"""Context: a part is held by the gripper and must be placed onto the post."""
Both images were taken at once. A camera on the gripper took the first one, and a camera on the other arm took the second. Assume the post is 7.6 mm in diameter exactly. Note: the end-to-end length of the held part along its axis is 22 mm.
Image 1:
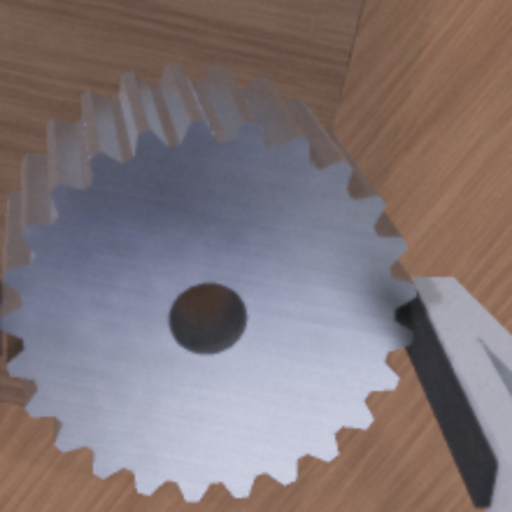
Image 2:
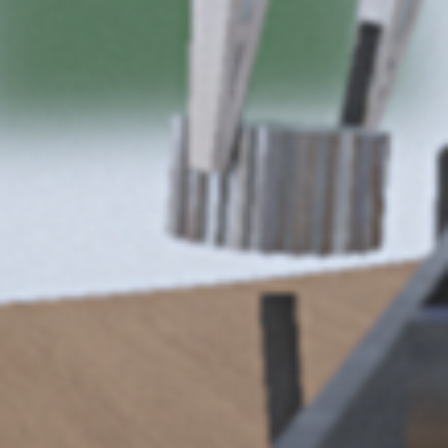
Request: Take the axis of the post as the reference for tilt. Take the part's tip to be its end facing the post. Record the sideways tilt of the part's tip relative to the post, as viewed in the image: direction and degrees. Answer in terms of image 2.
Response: Left, 7°
